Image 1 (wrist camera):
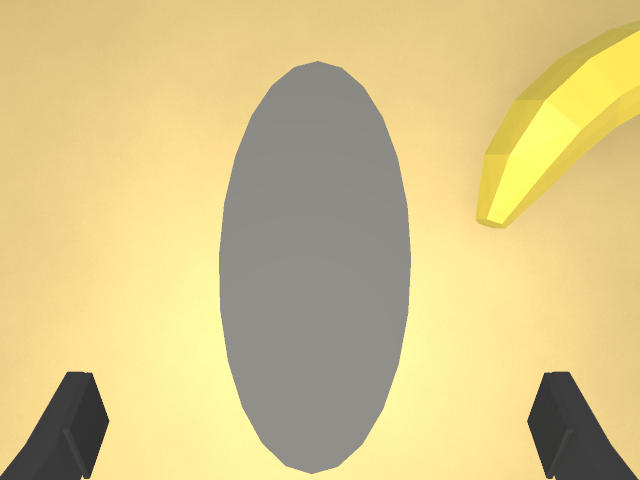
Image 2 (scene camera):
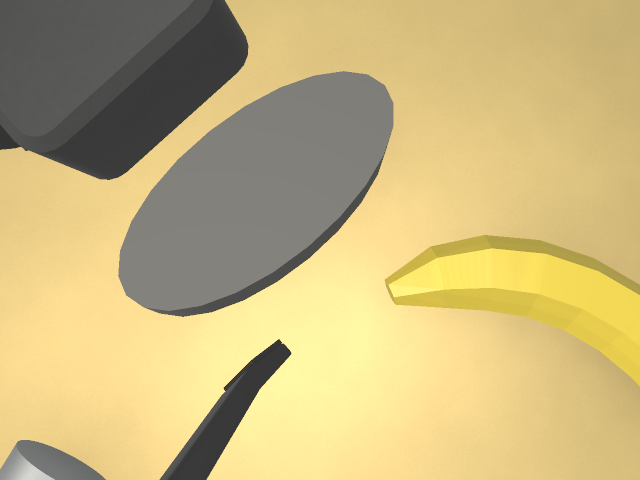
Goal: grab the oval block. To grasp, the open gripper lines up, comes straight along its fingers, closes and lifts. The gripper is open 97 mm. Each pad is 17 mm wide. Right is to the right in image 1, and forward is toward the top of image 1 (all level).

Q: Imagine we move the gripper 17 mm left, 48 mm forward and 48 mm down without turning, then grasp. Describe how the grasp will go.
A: It's held firmly, and lifts cleanly.

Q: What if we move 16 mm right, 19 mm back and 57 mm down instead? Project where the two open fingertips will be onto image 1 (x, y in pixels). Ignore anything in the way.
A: (216, 435) and (521, 435)
